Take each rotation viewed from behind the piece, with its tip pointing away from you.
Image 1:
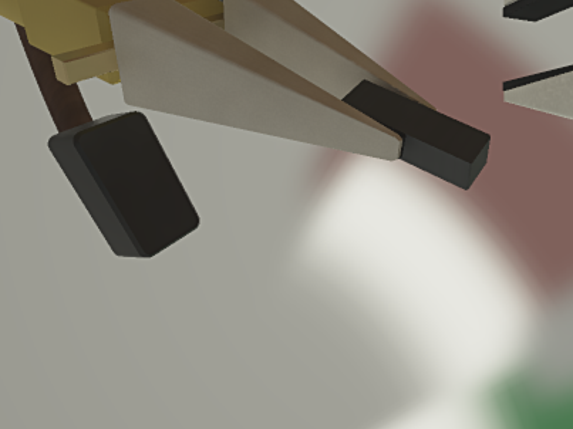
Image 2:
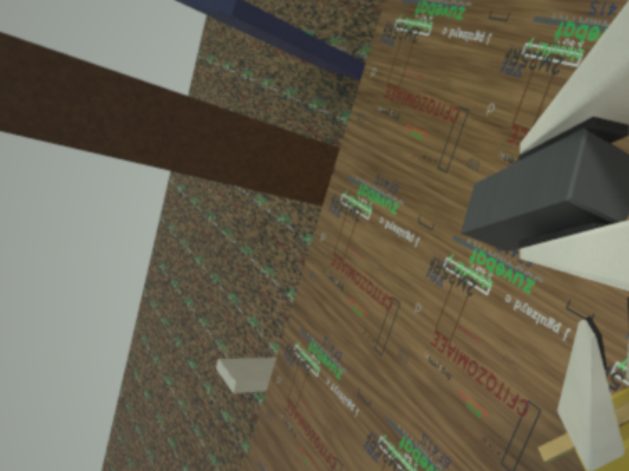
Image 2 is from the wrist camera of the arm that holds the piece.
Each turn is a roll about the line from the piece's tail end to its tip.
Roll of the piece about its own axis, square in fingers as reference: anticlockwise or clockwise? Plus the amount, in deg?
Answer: Clockwise, 16.5°
